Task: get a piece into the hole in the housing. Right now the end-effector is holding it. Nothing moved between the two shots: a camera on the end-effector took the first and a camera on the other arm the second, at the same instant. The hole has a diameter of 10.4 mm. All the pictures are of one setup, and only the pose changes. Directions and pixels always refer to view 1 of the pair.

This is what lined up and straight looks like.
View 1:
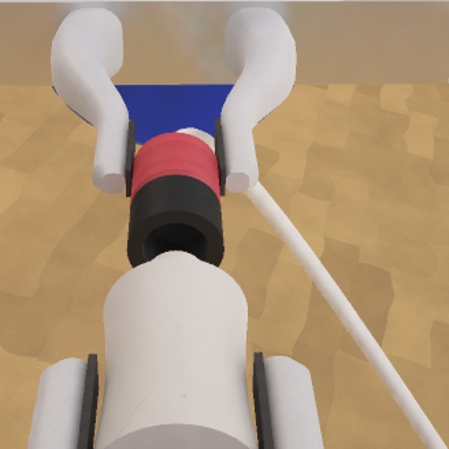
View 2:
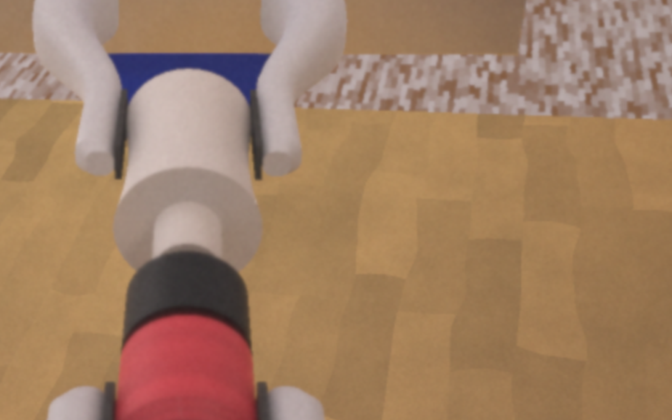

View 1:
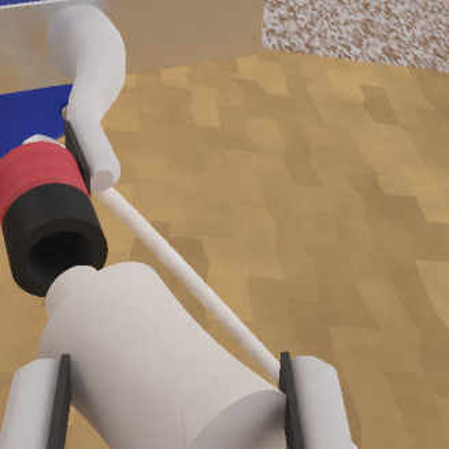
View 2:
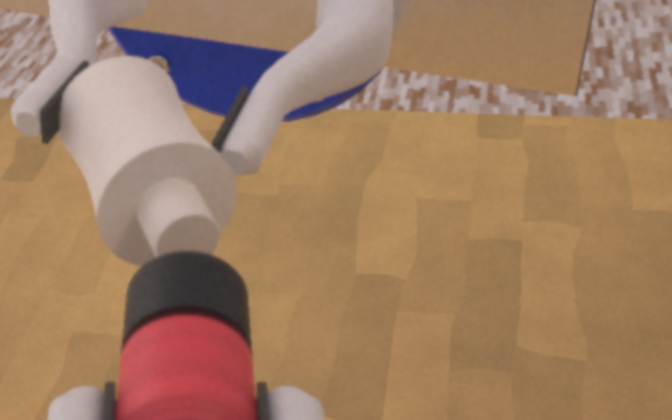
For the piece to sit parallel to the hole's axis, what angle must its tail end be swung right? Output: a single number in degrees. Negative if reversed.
-18.5
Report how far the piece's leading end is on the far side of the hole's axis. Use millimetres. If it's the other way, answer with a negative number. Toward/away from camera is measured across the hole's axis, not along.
-1.4
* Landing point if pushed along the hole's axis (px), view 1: [59, 251]
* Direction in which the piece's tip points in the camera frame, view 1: [-0.62, -0.36, 0.70]
